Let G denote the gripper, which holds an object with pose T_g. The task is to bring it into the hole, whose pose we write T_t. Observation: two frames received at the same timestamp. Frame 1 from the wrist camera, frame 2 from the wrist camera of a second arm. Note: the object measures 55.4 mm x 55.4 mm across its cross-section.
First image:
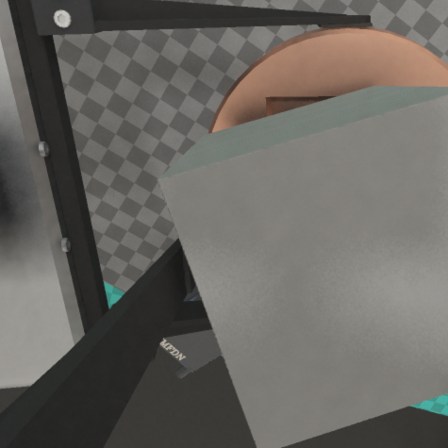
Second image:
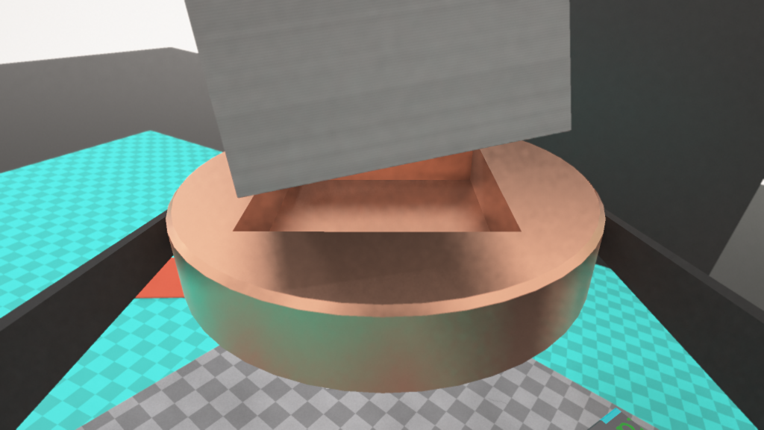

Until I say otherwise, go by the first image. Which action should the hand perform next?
Swing the object's rear end 7.8° to the left and 9.0° away from the viewer, pivoting on its leading end. Turn it 14.3° clockwise, as seen from its rear end. Shift the object 13 mm to the right and 1 mm toward the viewer. Then slide it straight in.

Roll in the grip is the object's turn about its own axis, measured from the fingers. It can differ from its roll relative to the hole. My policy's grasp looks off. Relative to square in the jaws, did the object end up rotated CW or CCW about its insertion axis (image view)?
CCW
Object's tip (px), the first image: x=314, y=193
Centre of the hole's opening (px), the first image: x=353, y=179
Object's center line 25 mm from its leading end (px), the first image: x=322, y=209
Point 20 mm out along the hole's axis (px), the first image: x=353, y=199
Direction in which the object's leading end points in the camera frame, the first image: [-0.14, -0.26, 0.96]
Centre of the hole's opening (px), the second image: x=379, y=174
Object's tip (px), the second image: x=377, y=138
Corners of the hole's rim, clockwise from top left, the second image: x=288, y=138, x=474, y=137, x=521, y=231, x=232, y=231
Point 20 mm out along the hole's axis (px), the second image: x=378, y=95
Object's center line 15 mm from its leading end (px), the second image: x=366, y=65
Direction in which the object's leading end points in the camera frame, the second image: [0.15, 0.93, 0.33]
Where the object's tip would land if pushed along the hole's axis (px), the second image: x=378, y=196
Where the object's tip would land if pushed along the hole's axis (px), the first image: x=316, y=180

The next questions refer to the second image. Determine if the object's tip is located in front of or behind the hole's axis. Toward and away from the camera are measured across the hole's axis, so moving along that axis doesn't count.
In front

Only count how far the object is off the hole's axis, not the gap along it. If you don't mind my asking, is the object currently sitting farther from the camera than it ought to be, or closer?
closer
